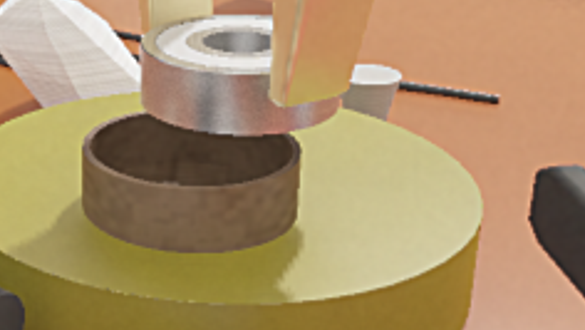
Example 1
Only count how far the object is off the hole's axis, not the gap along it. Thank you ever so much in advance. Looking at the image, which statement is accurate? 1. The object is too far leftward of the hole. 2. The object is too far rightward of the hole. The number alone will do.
2
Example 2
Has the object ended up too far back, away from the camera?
Yes
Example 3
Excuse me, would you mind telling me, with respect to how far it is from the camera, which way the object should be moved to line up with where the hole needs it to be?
Nearer the camera
